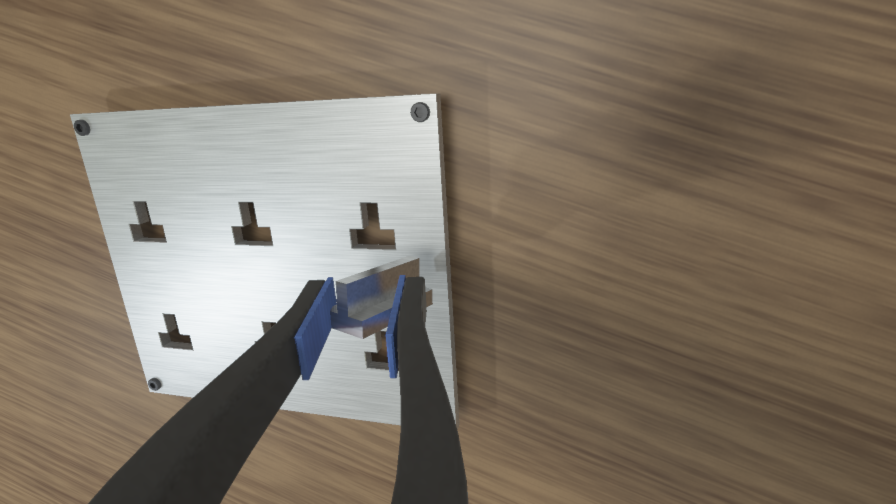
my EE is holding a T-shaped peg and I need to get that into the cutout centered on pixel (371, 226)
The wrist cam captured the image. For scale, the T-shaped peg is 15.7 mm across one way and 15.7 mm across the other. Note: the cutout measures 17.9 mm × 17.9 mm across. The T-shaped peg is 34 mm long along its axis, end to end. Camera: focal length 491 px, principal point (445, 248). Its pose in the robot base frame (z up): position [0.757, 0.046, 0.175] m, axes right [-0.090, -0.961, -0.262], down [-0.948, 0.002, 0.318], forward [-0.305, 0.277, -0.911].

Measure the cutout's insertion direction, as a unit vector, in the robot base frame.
[0.00, 0.00, -1.00]
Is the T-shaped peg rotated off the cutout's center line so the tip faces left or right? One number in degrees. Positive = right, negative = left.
20
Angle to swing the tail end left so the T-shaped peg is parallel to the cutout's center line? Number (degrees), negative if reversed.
-20
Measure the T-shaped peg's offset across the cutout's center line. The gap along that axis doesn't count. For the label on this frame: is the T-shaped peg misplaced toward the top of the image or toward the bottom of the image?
Bottom
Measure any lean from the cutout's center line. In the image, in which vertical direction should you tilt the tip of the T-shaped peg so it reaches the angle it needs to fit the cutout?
Up
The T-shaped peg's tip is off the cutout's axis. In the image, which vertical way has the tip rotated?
Down
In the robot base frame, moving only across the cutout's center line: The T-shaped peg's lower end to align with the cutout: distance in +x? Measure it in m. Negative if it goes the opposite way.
0.0155
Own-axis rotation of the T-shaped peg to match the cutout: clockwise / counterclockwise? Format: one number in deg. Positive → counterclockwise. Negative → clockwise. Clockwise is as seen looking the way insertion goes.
1
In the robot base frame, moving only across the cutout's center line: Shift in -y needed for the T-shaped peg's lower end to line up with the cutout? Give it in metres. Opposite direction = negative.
-0.0196
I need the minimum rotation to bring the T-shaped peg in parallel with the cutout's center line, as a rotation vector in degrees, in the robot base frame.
[20, -6, 0]
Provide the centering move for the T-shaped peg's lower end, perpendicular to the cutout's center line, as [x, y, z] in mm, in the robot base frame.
[15.5, 19.6, 0.0]
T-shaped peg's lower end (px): (414, 278)
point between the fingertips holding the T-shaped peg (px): (368, 294)
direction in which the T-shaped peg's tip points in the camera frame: [0.58, -0.21, 0.79]
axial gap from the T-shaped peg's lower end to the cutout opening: 0.0126 m
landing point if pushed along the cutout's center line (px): (425, 265)
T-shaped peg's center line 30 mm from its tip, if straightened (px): (381, 316)
